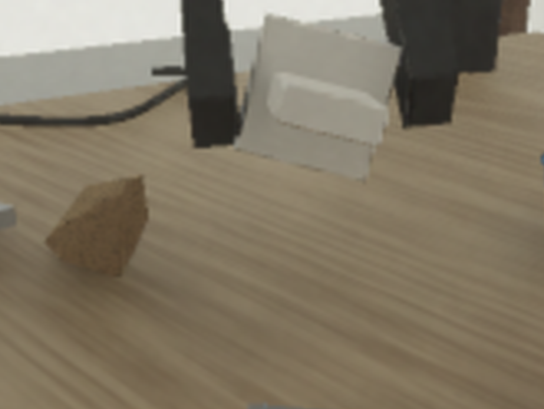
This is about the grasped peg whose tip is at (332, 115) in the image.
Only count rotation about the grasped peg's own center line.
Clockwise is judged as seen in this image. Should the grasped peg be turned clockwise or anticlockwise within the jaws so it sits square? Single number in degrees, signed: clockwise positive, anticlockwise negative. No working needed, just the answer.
-20
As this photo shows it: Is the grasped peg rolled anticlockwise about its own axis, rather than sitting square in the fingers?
no
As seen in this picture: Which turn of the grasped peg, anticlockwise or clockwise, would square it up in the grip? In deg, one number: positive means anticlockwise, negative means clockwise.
20
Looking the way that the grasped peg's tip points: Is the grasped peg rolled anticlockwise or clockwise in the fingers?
anticlockwise
